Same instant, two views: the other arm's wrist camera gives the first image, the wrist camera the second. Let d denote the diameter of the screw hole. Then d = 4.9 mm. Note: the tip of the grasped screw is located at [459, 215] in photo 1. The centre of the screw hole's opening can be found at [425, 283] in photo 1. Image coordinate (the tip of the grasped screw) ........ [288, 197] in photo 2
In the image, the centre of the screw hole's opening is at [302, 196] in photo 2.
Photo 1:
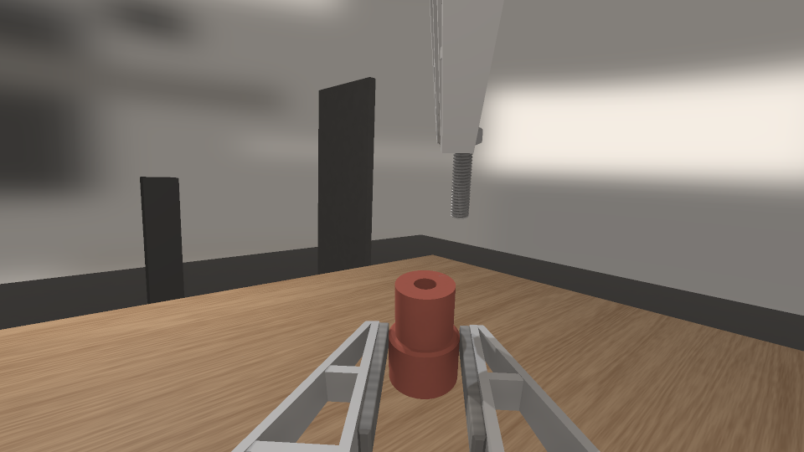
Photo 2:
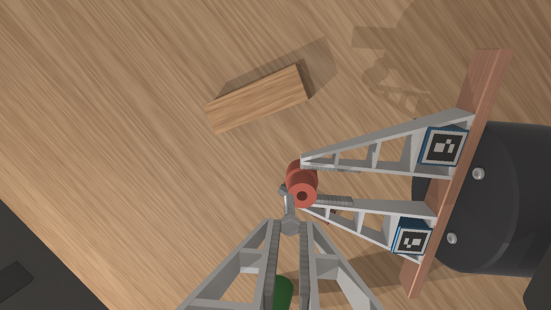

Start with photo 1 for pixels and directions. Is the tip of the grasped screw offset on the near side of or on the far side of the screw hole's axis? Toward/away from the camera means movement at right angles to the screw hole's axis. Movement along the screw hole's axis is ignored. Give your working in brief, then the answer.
Photo 1: tip at [459, 215], screw hole at [425, 283]
Photo 2: tip at [288, 197], screw hole at [302, 196]
Let g be the gap along the axis, d the offset away from photo 1's camera, and s the offset to the right in photo 1
s ≈ 6.7 mm
In photo 1 it looks 14.7 mm out along the axis: 0.88 g + 0.47 d - 0.02 s = 14.7
In photo 2 it looks -5.1 mm across the axis (right is positive): -0.99 d + 0.17 s = -5.1
Solving: g = 13.5 mm, d = 6.3 mm
Answer: Far side
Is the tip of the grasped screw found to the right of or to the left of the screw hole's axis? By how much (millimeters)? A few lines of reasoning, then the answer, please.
Tip at [459, 215], screw hole at [425, 283]
Gap along the axis ≈ 13.4 mm
Pushed straight in, it lands at [456, 272]
Its miss has a component of 30.7 px right
Scale that way ≈ 4.57 px/mm
Offset = 30.7 / 4.57 = 6.7 mm
Answer: 6.7 mm right
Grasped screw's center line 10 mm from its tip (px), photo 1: [462, 170]
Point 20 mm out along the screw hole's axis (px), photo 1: [427, 192]
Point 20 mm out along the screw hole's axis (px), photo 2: [302, 224]
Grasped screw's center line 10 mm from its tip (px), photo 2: [289, 212]
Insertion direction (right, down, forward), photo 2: [0.07, -0.38, 0.92]
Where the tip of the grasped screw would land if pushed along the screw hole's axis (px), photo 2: [289, 180]
